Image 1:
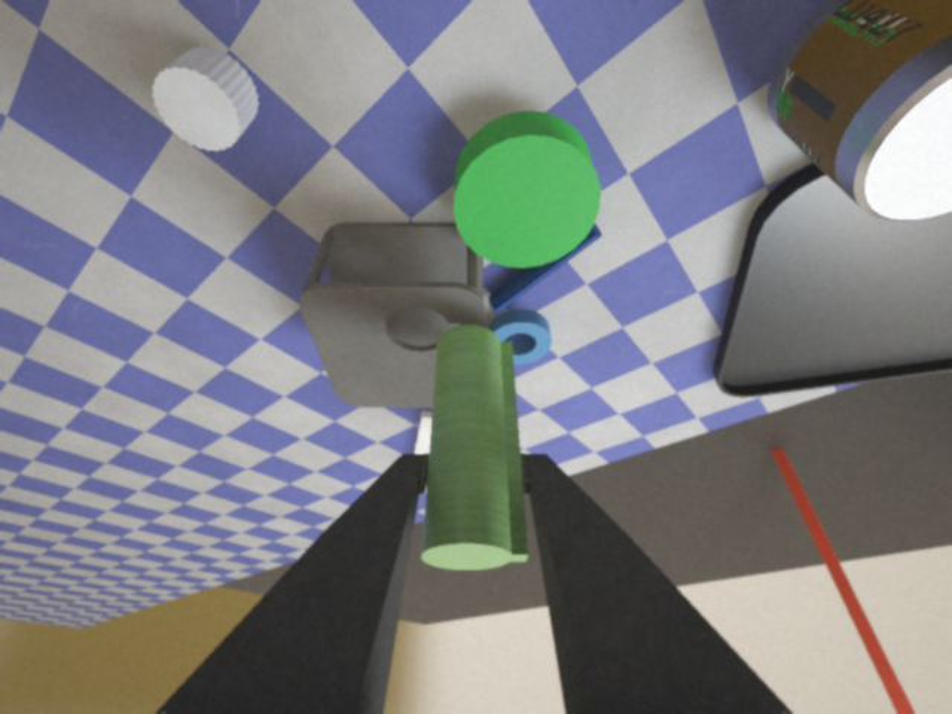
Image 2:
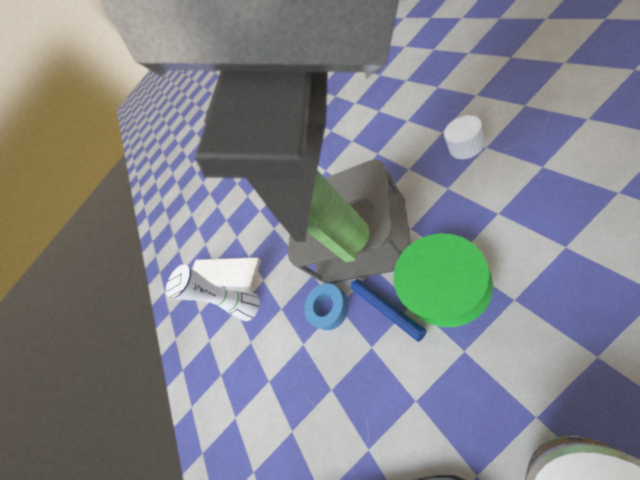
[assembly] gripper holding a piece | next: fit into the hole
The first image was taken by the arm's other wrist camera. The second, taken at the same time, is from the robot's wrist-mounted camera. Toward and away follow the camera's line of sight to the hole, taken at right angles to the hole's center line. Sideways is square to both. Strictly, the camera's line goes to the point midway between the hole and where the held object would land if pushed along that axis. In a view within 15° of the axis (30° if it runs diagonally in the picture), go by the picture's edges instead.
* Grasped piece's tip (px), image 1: (469, 347)
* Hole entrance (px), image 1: (417, 330)
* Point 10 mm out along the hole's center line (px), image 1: (416, 346)
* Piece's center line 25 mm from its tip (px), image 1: (468, 393)
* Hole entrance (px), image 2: (356, 215)
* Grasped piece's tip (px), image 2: (350, 236)
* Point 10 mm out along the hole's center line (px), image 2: (350, 208)
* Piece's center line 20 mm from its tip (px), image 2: (336, 223)
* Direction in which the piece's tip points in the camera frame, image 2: [0.54, 0.43, 0.72]
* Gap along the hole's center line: 9.9 mm
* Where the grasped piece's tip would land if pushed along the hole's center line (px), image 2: (356, 242)
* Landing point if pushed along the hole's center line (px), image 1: (469, 331)
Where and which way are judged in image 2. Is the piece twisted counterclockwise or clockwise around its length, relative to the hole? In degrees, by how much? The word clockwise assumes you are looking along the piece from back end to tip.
0°
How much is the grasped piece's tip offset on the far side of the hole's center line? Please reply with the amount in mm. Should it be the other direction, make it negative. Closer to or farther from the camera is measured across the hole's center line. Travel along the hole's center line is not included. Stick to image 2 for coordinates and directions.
-19.1
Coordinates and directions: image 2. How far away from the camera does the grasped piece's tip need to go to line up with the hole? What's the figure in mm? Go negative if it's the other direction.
19.1
